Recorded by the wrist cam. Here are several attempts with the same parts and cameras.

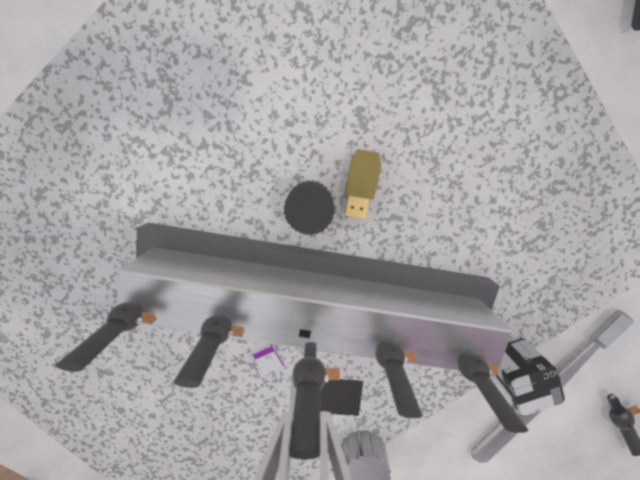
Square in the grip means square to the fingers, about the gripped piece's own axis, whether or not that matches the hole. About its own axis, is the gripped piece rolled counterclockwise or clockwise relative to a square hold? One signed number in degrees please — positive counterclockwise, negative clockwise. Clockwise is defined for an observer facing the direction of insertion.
0.0

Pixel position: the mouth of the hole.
[304, 333]

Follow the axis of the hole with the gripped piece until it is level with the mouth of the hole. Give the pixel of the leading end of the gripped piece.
[311, 334]

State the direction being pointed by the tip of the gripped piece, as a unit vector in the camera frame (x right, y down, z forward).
[0.01, -0.27, 0.96]

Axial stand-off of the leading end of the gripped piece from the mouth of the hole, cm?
0.8 cm

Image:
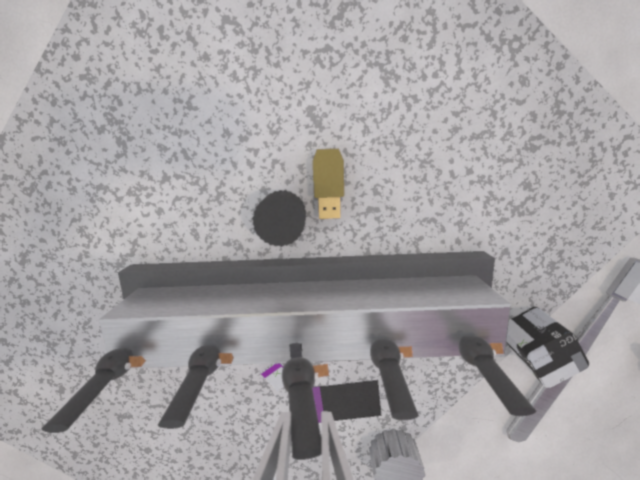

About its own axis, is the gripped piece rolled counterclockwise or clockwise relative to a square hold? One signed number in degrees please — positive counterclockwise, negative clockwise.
+3.7

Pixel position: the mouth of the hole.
[295, 347]

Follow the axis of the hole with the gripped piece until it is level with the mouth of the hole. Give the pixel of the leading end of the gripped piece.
[295, 341]

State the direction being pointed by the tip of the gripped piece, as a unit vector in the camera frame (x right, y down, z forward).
[-0.14, -0.26, 0.96]

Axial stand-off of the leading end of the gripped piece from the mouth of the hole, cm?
0.2 cm

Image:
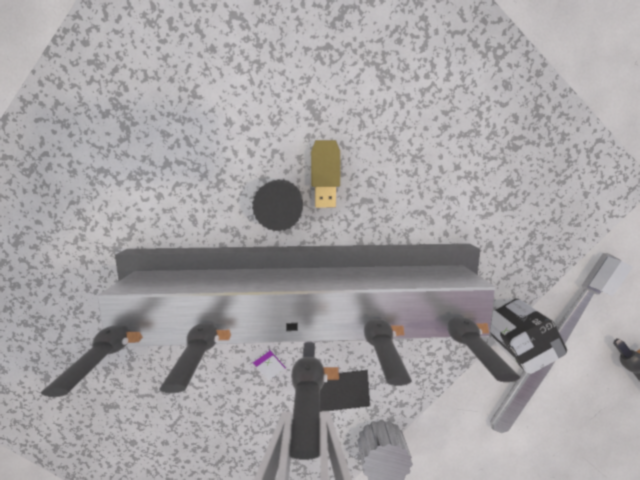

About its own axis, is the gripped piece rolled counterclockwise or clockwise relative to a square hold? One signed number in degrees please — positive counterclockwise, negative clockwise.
0.0

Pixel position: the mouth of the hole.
[292, 326]

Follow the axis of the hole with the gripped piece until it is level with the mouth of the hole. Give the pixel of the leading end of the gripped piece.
[309, 333]

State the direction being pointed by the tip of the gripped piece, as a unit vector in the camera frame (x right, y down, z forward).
[-0.01, -0.27, 0.96]

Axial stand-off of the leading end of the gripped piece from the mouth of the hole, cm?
0.9 cm
